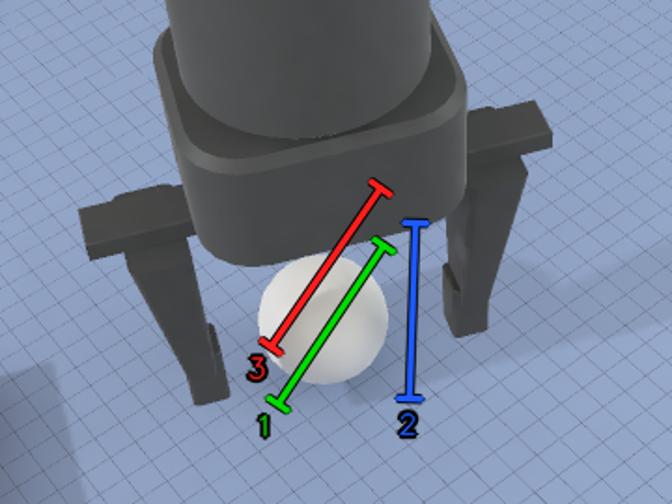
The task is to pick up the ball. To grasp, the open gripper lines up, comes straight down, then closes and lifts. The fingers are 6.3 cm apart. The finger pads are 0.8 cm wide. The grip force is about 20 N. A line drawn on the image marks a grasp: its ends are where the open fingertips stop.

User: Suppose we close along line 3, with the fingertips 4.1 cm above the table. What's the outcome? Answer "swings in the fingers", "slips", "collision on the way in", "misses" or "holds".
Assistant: misses
